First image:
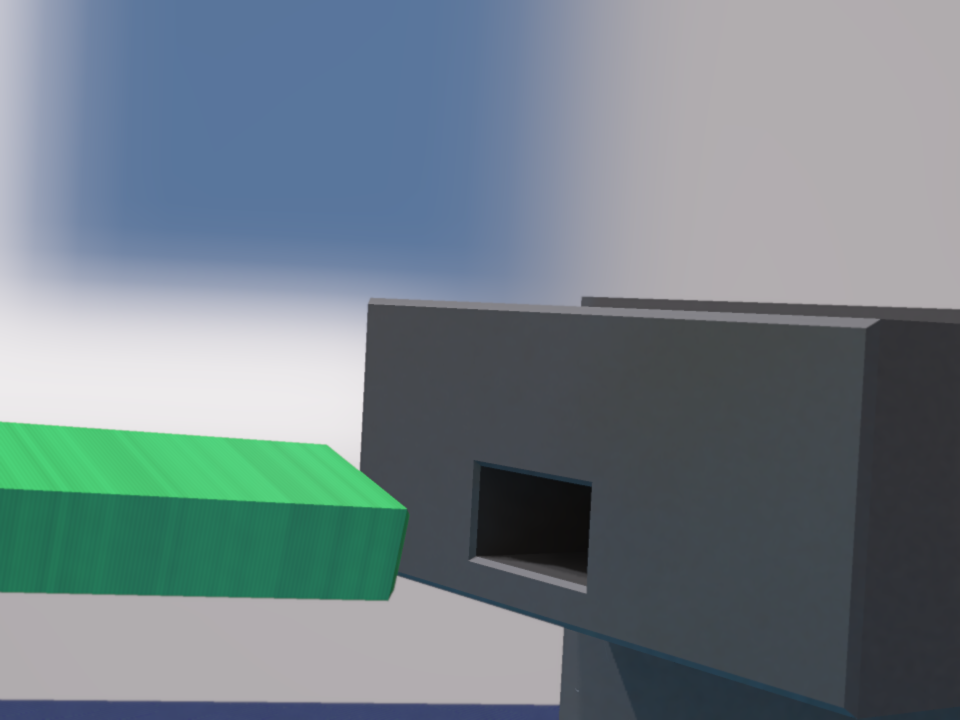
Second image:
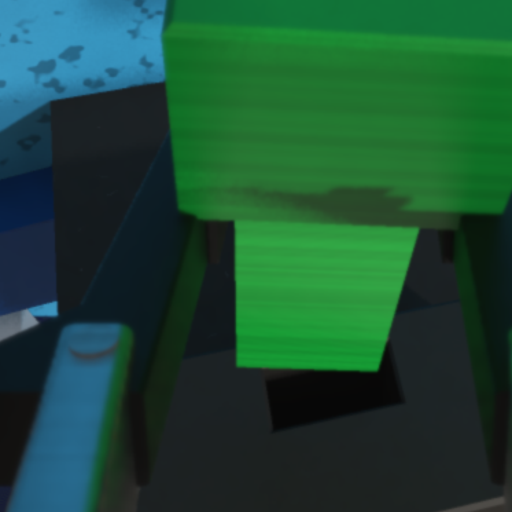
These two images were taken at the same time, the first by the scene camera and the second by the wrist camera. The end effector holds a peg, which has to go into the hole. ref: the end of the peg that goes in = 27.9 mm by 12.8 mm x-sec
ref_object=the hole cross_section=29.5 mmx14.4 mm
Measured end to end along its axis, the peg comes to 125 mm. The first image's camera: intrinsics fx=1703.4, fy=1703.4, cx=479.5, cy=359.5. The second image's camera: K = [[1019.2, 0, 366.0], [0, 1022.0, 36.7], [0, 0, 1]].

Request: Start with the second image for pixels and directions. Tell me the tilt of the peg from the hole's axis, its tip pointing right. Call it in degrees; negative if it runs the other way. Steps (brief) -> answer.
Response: Tip at (308,339)
50 mm back along its center line: (323,225)
If it were straight, that would be at (298,214)
The difference has a component of 24.6 px right
At about 6.05 px/mm, that's 24.6 / 6.05 = 4.1 mm
Its back end leans asin(4.1 / 50) = 5° that way, so its tip points left
Answer: -5

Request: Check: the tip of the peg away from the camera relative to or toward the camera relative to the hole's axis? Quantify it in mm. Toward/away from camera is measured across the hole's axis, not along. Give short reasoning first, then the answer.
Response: The second image: tip at (308,339), hole at (331,384)
The first image: tip at (364,519), hole at (527,523)
Let g be the gap along the axis, d the offset away from the second image's camera, and s the offset to the right in the second image
s ≈ -4.5 mm
In the second image it looks 8.7 mm out along the axis: 0.36 g + 0.93 d + 0.02 s = 8.7
In the first image it looks 22.5 mm out along the axis: 0.82 g + 0.16 d + 0.55 s = 22.5
Solving: g = 31.0 mm, d = -2.5 mm
Answer: Toward, 2.5 mm

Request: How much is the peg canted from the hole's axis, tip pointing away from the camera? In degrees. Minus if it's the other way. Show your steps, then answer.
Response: If it were straight, the peg would be seen about 24° from end-on
It's seen about 21° from end-on
Its back end leans 24 - 21 = 3° toward the camera, so its tip points away from the camera
Answer: 3

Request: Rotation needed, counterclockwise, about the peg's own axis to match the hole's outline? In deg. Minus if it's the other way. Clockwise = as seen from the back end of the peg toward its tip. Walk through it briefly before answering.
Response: Across its tip, its midline runs from (245,337) to (370,341)
Matched to the hole, that would run from (245,351) to (369,328)
So it's rolled about 12° clockwise
Answer: 12
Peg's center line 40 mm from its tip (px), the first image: (79,505)
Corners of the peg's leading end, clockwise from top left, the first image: (336,455), (409,515), (394,589), (322,523)
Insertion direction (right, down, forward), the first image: [0.84, 0.03, 0.55]
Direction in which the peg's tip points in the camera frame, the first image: [0.87, 0.09, 0.49]
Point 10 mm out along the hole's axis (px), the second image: (330,366)
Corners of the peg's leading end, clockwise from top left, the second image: (246,313), (370,317), (370,367), (243,363)
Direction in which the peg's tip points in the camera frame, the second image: [-0.10, 0.61, 0.79]
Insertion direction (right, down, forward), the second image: [-0.01, 0.64, 0.77]
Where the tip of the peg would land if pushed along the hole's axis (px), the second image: (312,396)
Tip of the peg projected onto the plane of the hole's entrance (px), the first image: (546,514)

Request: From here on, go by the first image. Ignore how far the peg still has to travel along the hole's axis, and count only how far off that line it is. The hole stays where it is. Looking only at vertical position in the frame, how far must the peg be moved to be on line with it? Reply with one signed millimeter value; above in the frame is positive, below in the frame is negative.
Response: -1.2 mm

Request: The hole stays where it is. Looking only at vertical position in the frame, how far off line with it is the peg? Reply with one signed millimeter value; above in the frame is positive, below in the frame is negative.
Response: +1.2 mm
